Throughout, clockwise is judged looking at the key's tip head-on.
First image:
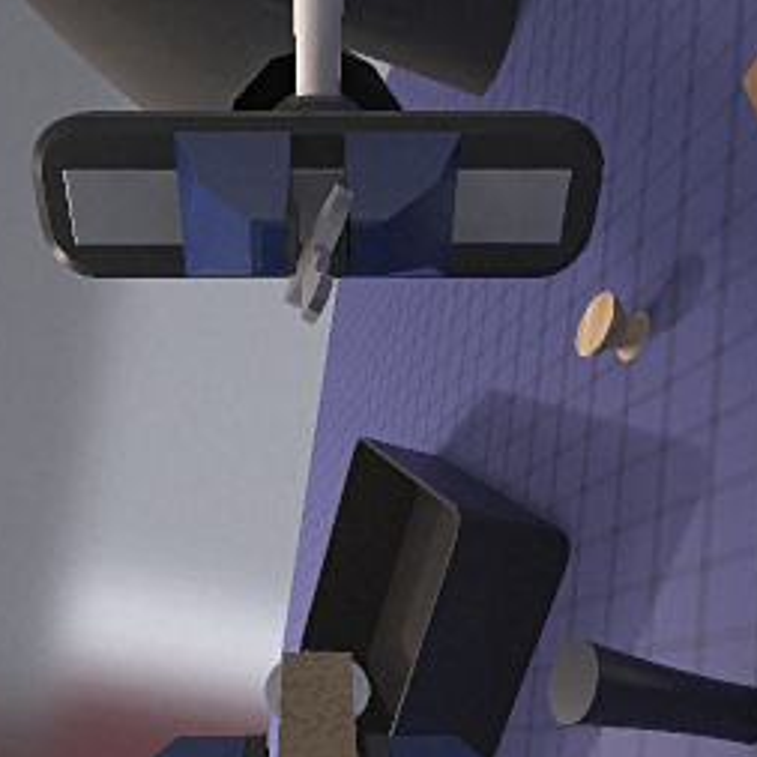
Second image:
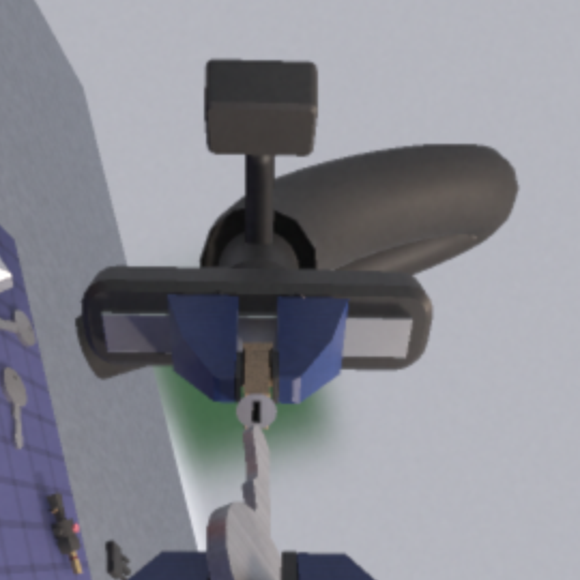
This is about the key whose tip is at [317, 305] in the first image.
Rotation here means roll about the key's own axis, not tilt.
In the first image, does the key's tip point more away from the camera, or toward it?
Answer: Toward

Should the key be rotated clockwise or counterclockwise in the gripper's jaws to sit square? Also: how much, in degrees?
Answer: Counterclockwise, 28°
